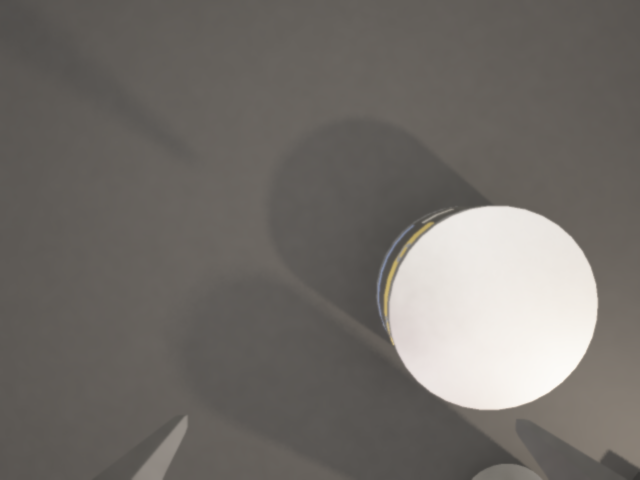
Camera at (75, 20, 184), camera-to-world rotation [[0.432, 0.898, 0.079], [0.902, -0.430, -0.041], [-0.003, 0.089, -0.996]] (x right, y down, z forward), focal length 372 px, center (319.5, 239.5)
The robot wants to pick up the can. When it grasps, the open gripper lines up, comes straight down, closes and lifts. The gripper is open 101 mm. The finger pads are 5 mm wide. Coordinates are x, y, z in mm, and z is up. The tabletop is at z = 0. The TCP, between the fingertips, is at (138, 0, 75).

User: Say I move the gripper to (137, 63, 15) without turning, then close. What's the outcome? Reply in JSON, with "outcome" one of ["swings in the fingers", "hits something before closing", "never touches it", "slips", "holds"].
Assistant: {"outcome": "holds"}

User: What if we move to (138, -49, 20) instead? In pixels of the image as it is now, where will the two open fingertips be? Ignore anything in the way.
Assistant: (135, 395) and (354, 398)

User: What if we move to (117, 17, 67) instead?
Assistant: (211, 327) and (523, 330)

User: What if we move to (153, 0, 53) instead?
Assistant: (226, 419) and (499, 422)

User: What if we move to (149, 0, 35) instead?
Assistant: (233, 387) and (475, 390)
